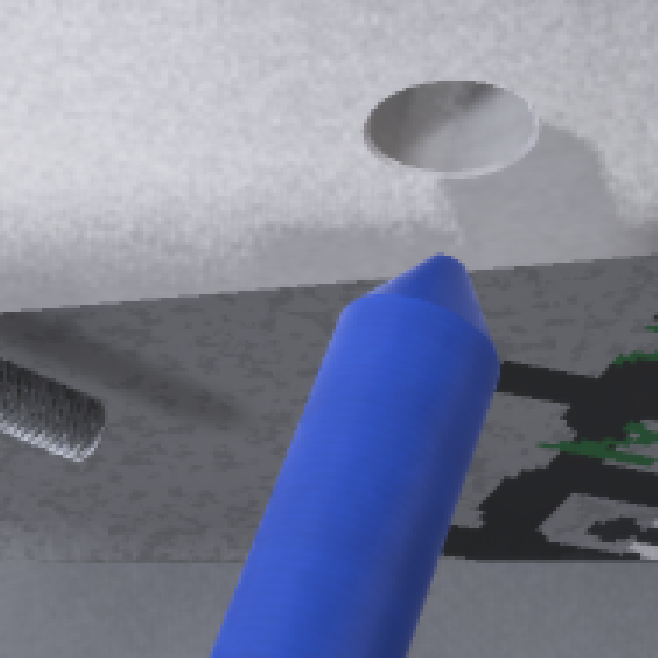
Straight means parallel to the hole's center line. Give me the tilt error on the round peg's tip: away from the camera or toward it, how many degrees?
Away from the camera, 5°
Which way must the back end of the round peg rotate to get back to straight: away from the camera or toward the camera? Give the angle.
Away from the camera, 5°
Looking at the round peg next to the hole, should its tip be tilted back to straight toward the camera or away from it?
Its tip should be tilted back toward the camera.
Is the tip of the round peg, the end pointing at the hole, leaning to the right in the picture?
Yes
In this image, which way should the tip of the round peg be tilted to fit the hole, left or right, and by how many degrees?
Left, 19 degrees
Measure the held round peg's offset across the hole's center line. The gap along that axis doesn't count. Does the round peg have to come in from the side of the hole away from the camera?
No
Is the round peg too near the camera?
Yes
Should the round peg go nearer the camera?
No
